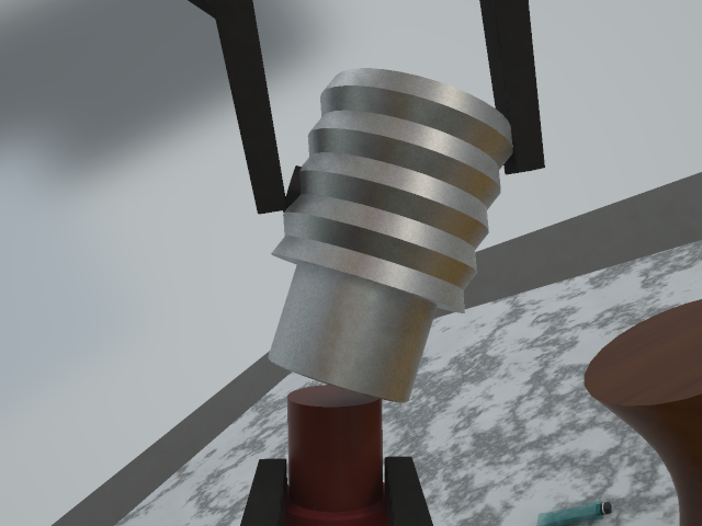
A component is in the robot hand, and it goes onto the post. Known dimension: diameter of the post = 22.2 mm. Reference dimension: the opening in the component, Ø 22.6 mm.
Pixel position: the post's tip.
(334, 395)
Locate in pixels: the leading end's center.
(337, 379)
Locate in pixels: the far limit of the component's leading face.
(335, 372)
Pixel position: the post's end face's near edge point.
(334, 407)
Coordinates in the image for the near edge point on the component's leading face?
(340, 388)
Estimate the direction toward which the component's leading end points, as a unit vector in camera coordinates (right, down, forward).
[-0.29, 0.95, -0.06]
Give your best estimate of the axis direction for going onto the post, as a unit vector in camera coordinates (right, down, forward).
[0.01, 1.00, 0.06]
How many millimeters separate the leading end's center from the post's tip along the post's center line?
6.1 mm
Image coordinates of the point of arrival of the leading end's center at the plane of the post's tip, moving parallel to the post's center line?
(338, 407)
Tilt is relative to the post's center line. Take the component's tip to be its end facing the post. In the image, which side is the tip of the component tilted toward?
Left
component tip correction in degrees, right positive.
18
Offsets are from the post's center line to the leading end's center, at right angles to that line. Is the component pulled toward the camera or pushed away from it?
pulled
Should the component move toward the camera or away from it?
away
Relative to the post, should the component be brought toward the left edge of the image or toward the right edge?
It should be brought toward the left edge.
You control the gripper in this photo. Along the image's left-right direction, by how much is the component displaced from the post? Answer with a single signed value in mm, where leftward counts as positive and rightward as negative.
-0.8 mm
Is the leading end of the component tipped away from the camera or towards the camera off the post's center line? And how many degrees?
Towards, 6 degrees
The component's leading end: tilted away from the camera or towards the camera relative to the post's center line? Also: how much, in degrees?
Towards, 6 degrees
